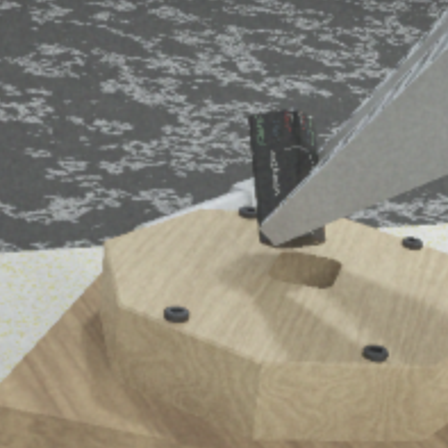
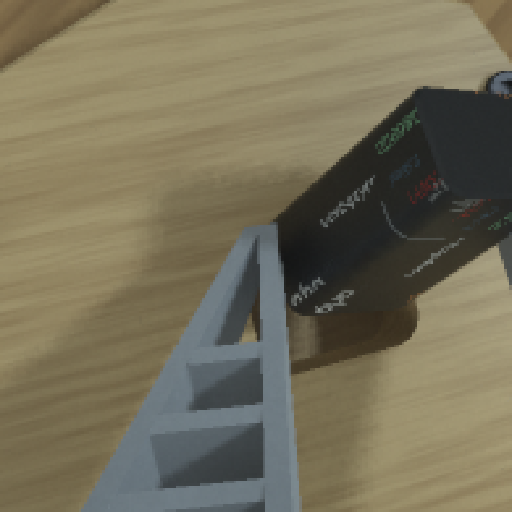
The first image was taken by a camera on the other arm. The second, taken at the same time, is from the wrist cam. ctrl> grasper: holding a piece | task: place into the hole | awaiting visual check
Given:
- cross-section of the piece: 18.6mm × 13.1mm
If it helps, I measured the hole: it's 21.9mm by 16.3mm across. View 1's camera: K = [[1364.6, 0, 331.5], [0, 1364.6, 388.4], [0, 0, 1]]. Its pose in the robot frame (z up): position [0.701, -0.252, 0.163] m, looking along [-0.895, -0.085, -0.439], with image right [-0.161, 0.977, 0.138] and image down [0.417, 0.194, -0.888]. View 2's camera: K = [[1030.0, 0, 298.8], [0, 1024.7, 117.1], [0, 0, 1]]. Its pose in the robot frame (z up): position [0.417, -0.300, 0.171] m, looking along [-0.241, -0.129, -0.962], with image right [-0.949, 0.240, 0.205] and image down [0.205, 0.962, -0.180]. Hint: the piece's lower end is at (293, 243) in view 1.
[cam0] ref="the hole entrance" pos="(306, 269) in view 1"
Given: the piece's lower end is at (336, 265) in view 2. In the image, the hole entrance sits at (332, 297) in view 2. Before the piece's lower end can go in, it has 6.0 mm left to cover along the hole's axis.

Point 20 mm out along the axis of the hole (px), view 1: (316, 193)
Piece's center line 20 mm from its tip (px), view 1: (286, 163)
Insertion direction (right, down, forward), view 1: [-0.14, 0.89, 0.44]
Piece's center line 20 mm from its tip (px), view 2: (431, 191)
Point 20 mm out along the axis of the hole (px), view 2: (374, 295)
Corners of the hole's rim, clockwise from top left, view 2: (236, 256), (394, 218), (425, 338), (266, 382)
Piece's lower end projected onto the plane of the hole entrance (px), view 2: (325, 267)
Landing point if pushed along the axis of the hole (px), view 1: (290, 266)
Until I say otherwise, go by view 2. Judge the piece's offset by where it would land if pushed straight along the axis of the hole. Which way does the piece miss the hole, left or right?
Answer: left
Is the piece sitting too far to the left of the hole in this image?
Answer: Yes
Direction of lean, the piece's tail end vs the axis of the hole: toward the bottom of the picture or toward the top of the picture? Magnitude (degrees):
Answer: Up, 22°
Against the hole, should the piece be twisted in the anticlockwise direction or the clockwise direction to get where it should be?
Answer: anticlockwise
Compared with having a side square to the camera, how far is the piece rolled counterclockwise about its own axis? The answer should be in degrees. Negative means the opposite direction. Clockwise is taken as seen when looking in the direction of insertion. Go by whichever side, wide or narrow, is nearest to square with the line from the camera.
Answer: -28
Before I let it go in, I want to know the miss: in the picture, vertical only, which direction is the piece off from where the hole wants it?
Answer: Up
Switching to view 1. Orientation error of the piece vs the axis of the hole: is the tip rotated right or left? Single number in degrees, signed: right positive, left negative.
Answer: 13
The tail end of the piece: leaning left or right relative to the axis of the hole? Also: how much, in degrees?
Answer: Left, 13°
